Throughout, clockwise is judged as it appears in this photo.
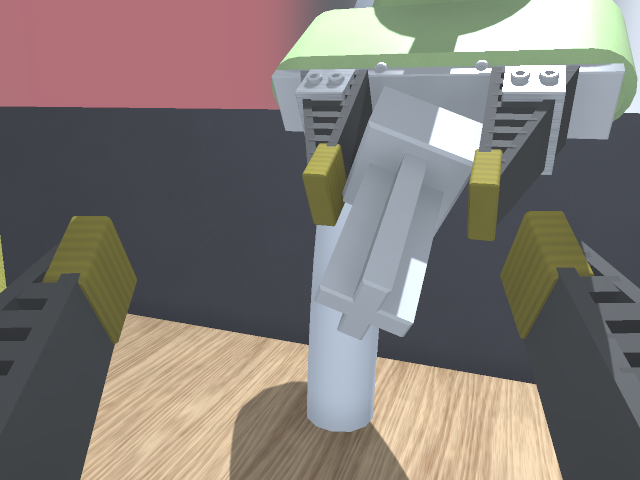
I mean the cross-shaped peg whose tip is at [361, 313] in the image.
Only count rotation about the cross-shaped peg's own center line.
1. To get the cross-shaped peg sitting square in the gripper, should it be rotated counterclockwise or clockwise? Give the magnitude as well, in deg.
Counterclockwise, 24°
